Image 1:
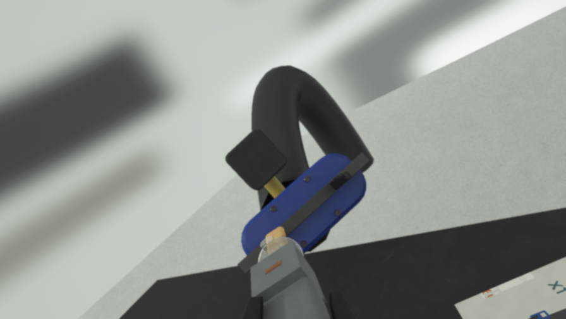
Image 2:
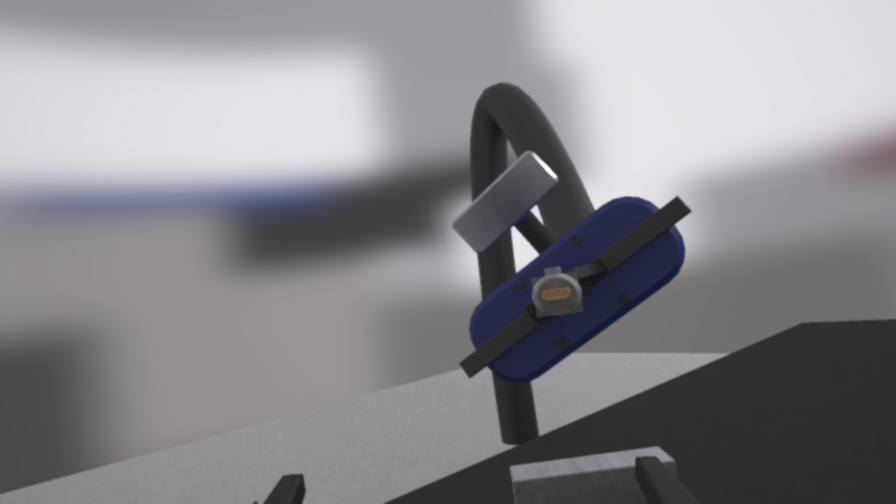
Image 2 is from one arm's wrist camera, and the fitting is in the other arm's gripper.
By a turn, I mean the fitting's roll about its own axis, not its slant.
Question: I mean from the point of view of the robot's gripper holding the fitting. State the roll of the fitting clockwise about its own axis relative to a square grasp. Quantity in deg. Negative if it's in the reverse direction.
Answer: -29
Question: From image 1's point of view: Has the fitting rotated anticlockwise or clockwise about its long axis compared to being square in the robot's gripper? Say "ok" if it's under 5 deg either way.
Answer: Anticlockwise
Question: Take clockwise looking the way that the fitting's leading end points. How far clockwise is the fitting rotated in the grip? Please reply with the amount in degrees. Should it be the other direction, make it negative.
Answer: -29
